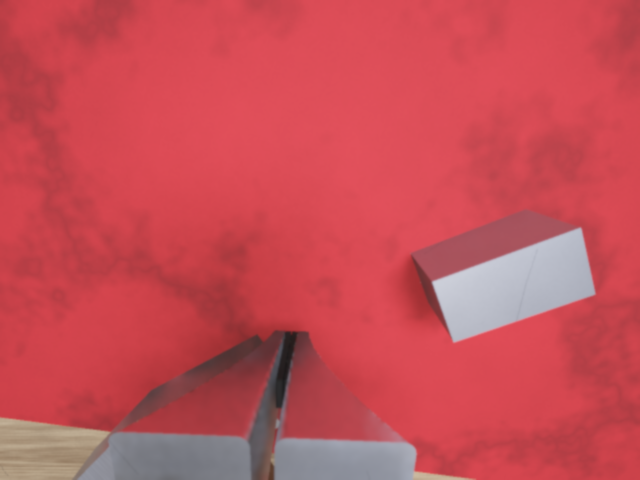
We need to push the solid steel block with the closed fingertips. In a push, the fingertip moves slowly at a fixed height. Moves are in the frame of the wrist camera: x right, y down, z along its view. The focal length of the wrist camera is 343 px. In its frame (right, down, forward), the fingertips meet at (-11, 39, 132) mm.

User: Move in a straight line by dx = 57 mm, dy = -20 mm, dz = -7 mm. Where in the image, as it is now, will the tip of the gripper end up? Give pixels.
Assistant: (447, 292)

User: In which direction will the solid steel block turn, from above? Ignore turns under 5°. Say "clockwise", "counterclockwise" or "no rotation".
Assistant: no rotation
